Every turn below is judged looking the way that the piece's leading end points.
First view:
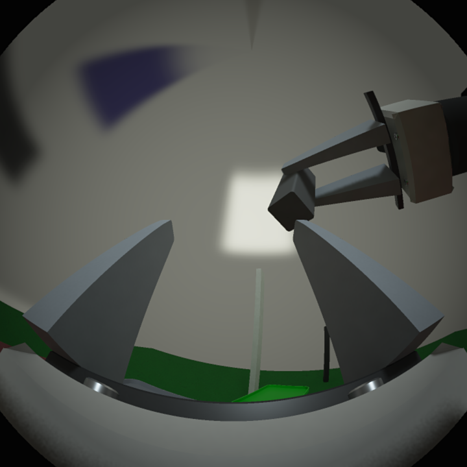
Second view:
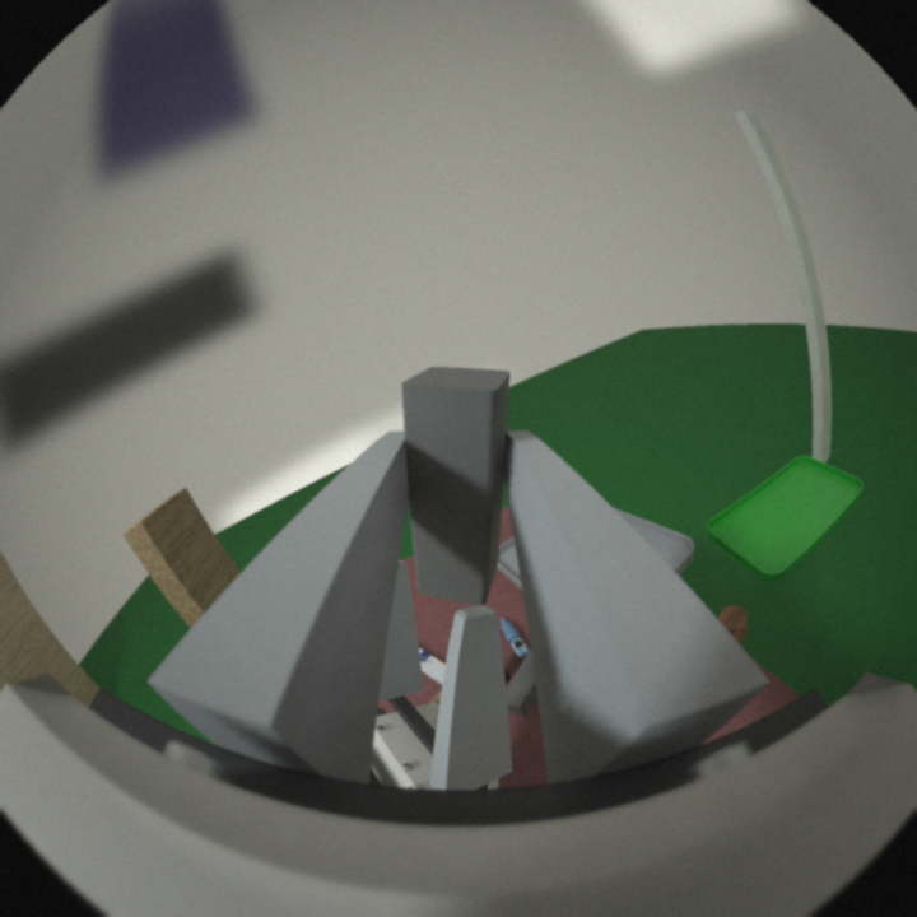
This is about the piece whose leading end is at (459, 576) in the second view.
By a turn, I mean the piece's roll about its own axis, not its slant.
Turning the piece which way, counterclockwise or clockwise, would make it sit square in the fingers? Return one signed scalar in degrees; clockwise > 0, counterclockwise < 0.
-16
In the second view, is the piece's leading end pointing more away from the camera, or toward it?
away
